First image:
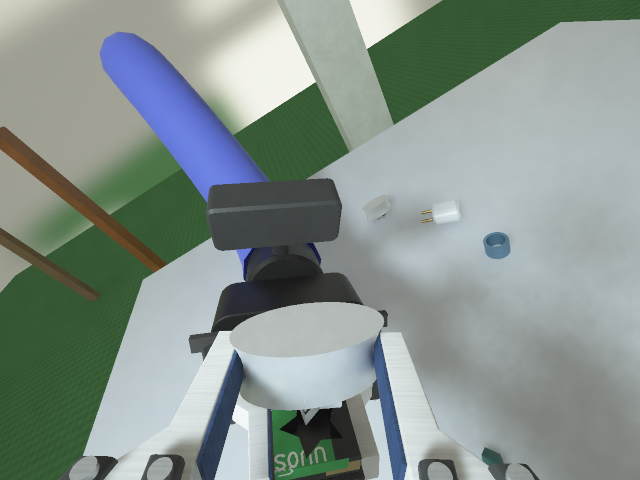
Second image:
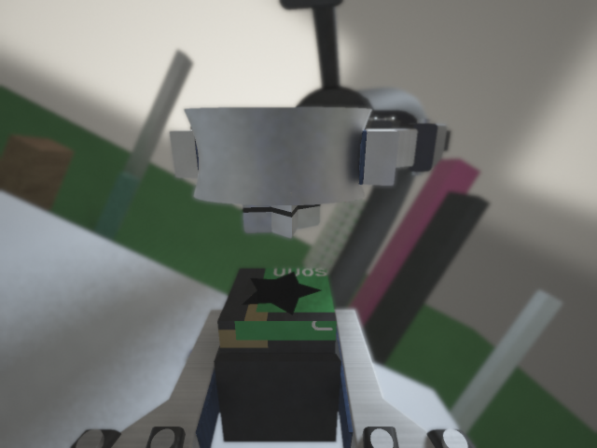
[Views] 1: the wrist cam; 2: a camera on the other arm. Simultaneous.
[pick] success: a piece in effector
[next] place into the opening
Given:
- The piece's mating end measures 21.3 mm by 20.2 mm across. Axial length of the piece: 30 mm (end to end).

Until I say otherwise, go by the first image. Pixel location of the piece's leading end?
[311, 395]
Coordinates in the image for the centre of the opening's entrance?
[312, 423]
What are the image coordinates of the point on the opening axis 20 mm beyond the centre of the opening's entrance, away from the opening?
[311, 387]
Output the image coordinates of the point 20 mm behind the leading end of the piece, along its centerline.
[309, 352]
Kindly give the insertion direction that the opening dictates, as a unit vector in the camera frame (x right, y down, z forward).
[0.01, 0.89, 0.45]
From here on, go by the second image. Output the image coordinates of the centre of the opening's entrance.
[280, 290]
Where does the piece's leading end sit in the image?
[280, 225]
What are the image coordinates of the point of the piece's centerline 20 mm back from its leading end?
[278, 152]
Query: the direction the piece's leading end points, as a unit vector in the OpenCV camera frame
[0.00, 0.95, 0.32]
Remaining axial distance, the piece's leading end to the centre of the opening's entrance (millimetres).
19.3 mm
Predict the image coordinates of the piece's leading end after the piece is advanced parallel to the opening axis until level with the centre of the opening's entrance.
[281, 286]
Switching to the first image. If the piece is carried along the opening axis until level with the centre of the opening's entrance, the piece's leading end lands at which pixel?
[312, 430]
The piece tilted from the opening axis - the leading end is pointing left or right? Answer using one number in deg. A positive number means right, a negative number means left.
0
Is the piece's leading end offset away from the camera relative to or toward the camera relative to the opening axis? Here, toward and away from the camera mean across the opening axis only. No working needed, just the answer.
Toward
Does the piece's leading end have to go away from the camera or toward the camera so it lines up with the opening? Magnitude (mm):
2.5 mm away
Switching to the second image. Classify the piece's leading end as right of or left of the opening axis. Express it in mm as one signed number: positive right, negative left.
+0.4
